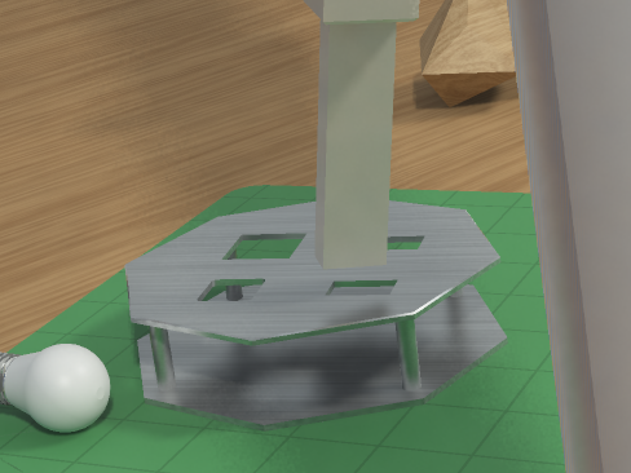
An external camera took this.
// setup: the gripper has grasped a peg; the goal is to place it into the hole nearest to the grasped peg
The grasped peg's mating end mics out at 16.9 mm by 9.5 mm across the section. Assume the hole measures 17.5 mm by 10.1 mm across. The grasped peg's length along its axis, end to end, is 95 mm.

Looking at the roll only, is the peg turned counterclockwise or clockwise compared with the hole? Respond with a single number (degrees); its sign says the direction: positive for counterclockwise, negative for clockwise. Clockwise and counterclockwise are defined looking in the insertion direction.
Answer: 28
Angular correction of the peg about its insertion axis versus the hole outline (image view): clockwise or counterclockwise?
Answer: clockwise
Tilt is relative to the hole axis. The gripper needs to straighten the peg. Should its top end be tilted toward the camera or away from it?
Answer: away
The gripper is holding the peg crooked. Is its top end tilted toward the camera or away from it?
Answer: toward
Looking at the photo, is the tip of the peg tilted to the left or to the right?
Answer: To the left.
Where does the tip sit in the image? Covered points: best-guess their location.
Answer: (350, 260)
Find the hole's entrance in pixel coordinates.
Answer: (361, 287)
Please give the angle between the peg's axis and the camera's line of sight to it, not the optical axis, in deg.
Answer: 68
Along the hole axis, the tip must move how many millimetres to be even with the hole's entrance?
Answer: 8 mm
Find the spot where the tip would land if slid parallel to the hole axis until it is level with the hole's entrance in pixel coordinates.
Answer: (353, 289)
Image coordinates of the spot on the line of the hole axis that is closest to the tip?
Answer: (357, 258)
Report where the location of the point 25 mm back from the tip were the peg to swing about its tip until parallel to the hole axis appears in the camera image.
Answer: (339, 169)
